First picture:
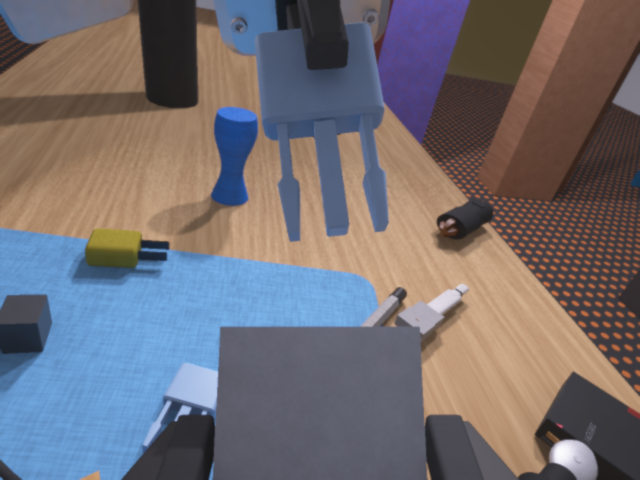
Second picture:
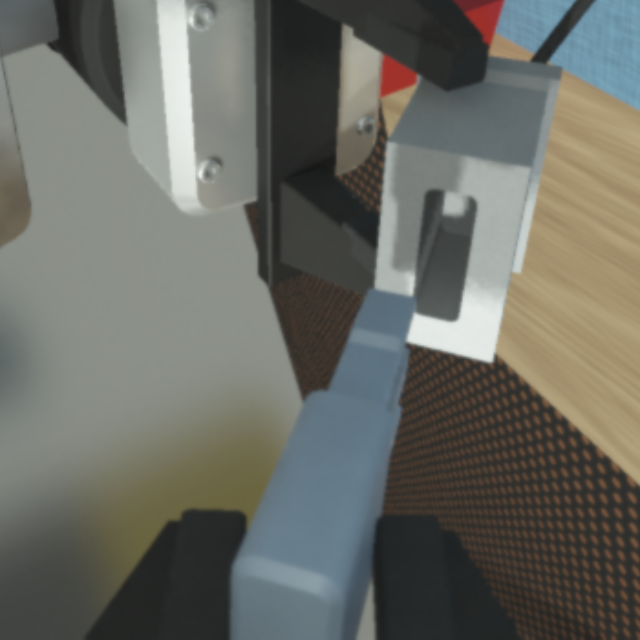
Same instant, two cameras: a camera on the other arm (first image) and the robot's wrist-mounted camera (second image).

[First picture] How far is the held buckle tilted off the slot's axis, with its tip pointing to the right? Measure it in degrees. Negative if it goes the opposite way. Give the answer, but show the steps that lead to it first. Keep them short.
Tip at (338, 232)
30 mm back along its center line: (320, 102)
If it were straight, that would be at (336, 98)
The difference has a component of 15.9 px to the left
At about 4.58 px/mm, that's 15.9 / 4.58 = 3.5 mm
Its tail end leans asin(3.5 / 30) = 7° that way, so its tip points to the right
Answer: 7

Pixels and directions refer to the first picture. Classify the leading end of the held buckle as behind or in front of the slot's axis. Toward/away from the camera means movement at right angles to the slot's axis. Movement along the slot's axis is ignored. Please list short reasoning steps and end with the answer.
The first picture: tip at (338, 232), slot at (320, 328)
The second picture: tip at (384, 355), slot at (442, 258)
Let g be the gap along the axis, d the offset away from the first picture's camera, and s the offset to the right in the first picture
s ≈ 3.7 mm
In the first picture it looks 19.1 mm out along the axis: 1.0 g - 0.03 d = 19.1
In the second picture it looks -3.1 mm across the axis (right is positive): 0.99 d + 0.13 s = -3.1
Solving: g = 19.0 mm, d = -3.6 mm
Answer: in front

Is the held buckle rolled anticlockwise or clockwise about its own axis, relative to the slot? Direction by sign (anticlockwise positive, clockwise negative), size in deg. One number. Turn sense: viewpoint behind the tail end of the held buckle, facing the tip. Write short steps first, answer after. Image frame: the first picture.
Across its tip, its midline runs from (288, 237) to (387, 226)
Matched to the slot, that would run from (288, 237) to (386, 226)
So it's rolled about 0°
Answer: 0

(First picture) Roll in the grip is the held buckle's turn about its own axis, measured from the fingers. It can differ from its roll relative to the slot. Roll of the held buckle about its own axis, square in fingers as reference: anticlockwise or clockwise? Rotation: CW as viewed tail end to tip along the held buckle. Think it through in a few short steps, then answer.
Across its tip, its midline runs from (288, 237) to (387, 226)
Square in the fingers, that would run from (288, 237) to (386, 227)
So it's rolled about 2° clockwise
Answer: clockwise

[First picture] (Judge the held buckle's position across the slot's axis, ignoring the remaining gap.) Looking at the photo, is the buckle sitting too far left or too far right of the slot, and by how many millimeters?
Too far right, 3.7 mm

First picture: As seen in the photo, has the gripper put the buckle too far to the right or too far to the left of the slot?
It has put it too far to the right.

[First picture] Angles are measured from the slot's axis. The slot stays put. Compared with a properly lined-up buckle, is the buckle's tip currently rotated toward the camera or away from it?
The tip is rotated 3° toward the camera.

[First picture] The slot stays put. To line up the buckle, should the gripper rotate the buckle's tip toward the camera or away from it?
Rotate the tip 3° away from the camera.
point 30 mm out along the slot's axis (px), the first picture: (320, 186)
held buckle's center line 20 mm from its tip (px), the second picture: (350, 459)
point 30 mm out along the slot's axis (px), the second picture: (393, 402)
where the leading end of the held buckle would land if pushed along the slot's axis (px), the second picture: (416, 272)
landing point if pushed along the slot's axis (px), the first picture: (338, 327)

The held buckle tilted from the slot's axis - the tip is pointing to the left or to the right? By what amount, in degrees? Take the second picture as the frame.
left, 2 degrees

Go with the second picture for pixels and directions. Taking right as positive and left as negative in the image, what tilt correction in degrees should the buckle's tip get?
2°
